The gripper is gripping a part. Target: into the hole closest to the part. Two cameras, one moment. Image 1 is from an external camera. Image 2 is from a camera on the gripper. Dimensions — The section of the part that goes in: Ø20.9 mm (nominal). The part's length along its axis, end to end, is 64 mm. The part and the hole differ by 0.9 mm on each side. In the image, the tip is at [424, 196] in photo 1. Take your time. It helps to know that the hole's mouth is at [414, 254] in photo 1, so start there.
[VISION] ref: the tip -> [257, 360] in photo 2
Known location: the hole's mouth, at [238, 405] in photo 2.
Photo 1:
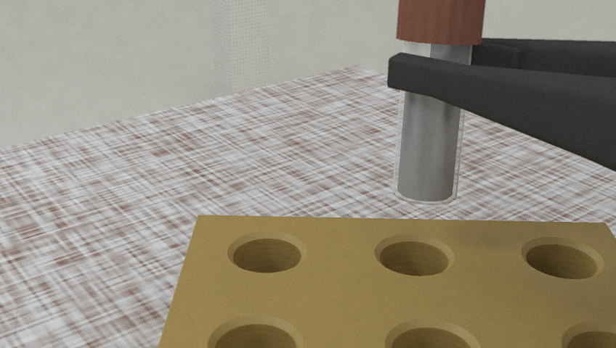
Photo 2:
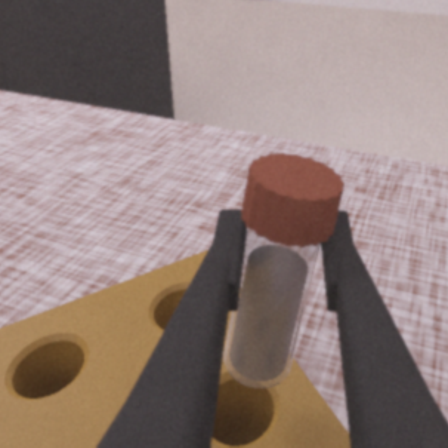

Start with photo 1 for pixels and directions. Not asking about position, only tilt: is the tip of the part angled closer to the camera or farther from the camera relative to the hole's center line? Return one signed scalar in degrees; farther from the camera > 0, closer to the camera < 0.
-11
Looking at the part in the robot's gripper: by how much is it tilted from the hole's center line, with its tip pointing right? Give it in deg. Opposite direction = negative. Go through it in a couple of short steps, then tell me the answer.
Tip at [424, 196]
50 mm back along its center line: [438, 42]
If it were straight, that would be at [437, 47]
The difference has a component of 0.6 px right
At about 3.33 px/mm, that's 0.6 / 3.33 = 0.2 mm
Its upper end leans asin(0.2 / 50) = 0° that way
So: 0
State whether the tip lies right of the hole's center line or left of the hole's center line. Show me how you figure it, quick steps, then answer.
Tip at [424, 196], hole at [414, 254]
Gap along the axis ≈ 18.6 mm
Pushed straight in, it lands at [419, 245]
Its miss has a component of 4.9 px right
Scale that way ≈ 3.03 px/mm
Offset = 4.9 / 3.03 = 1.6 mm
So: right
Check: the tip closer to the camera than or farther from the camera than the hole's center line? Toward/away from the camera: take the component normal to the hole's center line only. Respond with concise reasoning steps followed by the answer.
Photo 1: tip at [424, 196], hole at [414, 254]
Photo 2: tip at [257, 360], hole at [238, 405]
Let g be the gap along the axis, d the offset away from photo 1's camera, and s the offset to the right in photo 1
s ≈ 1.6 mm
In photo 1 it looks 18.9 mm out along the axis: 0.86 g + 0.52 d = 18.9
In photo 2 it looks 6.1 mm across the axis (right is positive): 0.96 d + 0.28 s = 6.1
Solving: g = 18.4 mm, d = 5.9 mm
So: farther
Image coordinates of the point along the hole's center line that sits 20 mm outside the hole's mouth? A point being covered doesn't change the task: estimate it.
[418, 200]
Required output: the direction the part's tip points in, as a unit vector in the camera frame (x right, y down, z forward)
[-0.05, 0.96, 0.26]
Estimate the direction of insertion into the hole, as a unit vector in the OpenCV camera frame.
[-0.01, 0.90, 0.43]
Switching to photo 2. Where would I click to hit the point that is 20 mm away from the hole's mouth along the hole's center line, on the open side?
[237, 359]
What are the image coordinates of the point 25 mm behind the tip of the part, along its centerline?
[271, 293]
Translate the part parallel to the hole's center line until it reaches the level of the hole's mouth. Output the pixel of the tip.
[257, 403]
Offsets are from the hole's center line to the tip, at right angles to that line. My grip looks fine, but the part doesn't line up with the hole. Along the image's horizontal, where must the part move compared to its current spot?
To the left of it.
